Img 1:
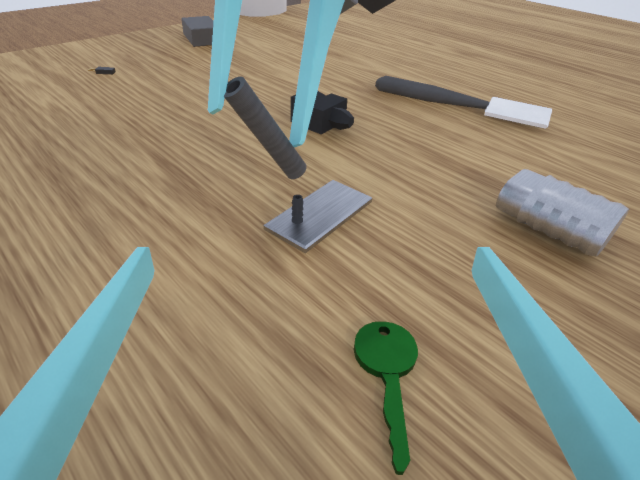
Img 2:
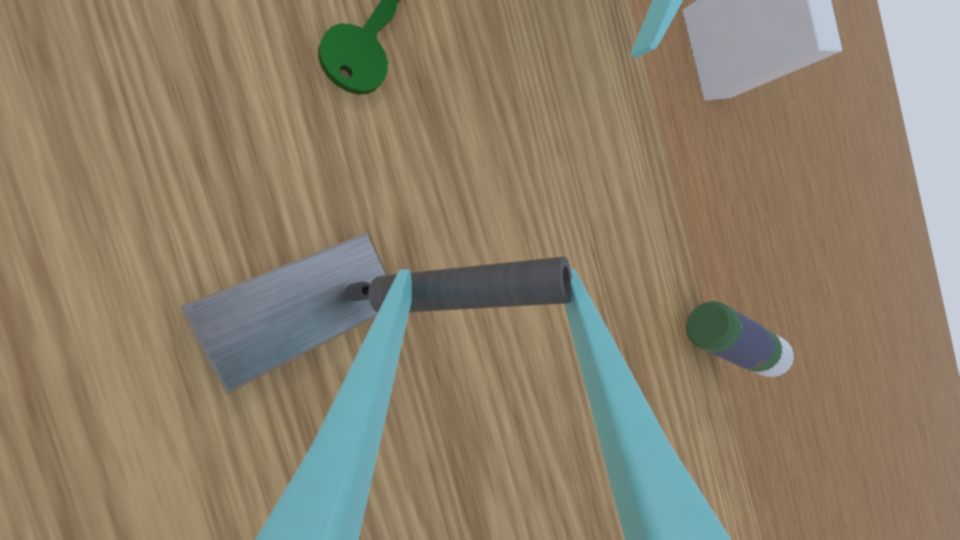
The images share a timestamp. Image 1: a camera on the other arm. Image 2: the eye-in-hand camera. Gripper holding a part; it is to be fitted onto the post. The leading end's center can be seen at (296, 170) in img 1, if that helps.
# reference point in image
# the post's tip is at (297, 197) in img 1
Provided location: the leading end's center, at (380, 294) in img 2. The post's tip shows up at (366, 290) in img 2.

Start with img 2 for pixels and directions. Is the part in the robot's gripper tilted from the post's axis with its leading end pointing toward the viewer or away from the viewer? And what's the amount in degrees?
toward, 32.4 deg
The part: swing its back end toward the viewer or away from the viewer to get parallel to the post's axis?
toward
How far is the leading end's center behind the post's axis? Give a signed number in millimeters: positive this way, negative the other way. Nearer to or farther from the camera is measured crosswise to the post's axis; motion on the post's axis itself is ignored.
-0.4
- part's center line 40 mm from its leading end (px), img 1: (243, 100)
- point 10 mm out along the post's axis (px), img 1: (298, 177)
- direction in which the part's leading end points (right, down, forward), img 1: [0.45, 0.49, 0.75]
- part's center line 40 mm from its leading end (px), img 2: (536, 282)
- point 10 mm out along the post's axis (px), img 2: (378, 288)
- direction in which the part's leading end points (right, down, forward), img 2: [-0.90, 0.10, 0.43]
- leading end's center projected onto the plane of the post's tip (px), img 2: (365, 296)
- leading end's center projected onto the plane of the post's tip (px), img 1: (296, 194)
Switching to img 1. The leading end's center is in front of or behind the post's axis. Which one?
behind
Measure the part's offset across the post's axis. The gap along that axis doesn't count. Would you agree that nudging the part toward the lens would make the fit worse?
No
